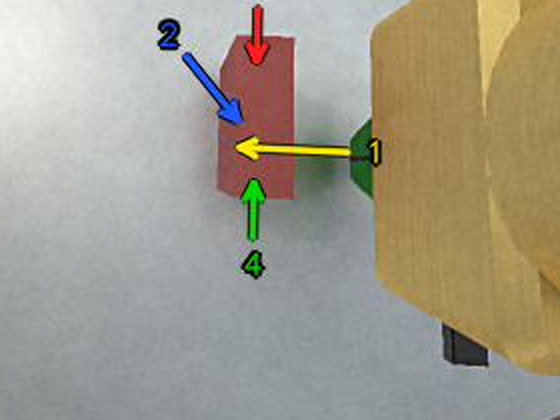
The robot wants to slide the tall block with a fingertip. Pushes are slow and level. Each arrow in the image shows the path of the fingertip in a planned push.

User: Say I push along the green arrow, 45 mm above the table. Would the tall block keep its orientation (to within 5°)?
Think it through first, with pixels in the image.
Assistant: The push goes from (252, 237) to (253, 182).
In the image, it goes mostly up.
The center of mass is at (250, 122). Projected to the push's height, it's at (255, 120).
The push's line passes through the center of mass.
Pushing up, through the center of mass, slides it with almost no turn.
Answer: Yes
